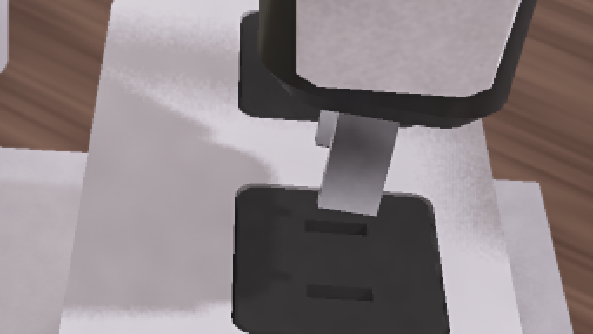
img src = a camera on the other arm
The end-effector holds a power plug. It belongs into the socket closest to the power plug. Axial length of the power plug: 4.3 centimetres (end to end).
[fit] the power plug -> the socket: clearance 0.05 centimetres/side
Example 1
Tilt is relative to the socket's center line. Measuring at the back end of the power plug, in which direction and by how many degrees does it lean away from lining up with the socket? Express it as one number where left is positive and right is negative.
-6°
